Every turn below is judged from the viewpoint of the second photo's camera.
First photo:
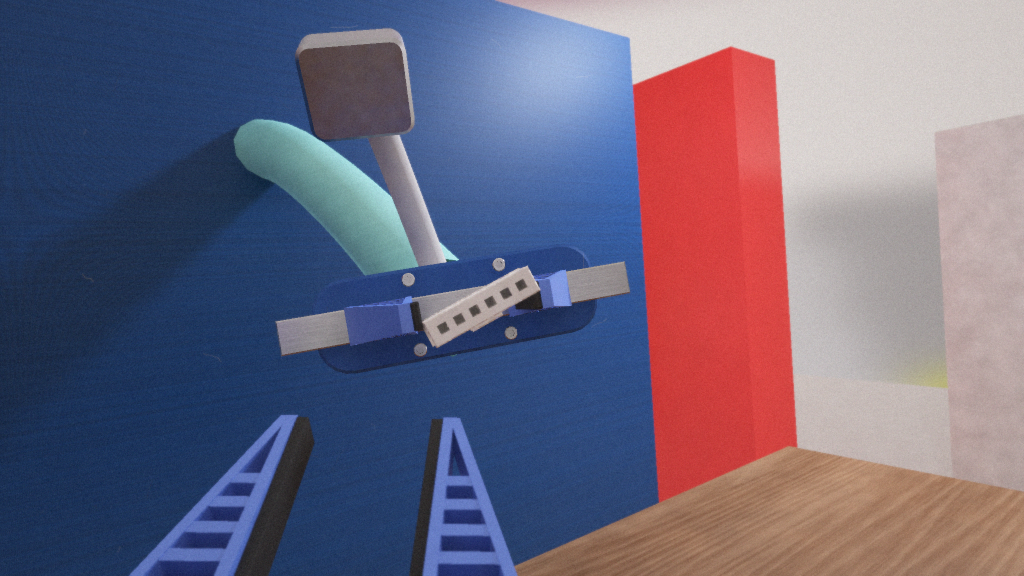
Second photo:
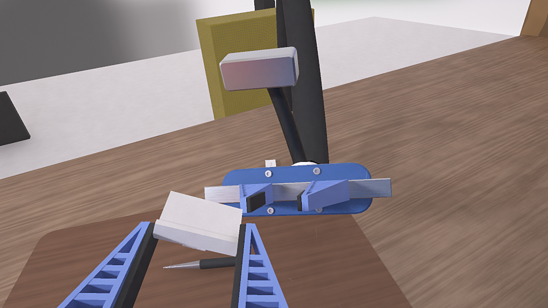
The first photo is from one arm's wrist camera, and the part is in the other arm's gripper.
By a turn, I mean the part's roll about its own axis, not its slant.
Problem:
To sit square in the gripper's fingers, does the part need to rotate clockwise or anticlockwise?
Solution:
Anticlockwise
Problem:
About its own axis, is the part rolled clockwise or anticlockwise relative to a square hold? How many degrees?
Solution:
19 degrees clockwise
